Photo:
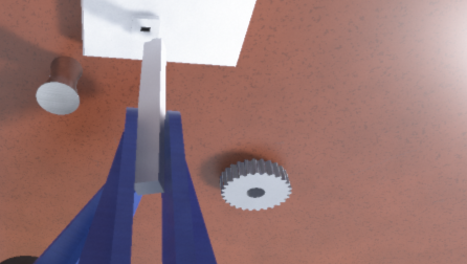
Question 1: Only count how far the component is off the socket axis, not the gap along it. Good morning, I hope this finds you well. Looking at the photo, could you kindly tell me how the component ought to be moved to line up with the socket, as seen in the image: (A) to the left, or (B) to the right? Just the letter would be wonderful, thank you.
A

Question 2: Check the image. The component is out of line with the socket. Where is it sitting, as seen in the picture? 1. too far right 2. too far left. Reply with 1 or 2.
1

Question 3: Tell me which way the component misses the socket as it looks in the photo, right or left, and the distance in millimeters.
Right, 4 millimeters

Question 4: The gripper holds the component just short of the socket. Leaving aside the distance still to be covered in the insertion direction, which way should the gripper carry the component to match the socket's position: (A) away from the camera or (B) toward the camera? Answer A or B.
B

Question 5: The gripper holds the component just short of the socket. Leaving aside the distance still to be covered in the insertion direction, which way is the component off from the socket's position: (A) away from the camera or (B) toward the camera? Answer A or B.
A

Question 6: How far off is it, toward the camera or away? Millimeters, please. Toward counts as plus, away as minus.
-4 mm
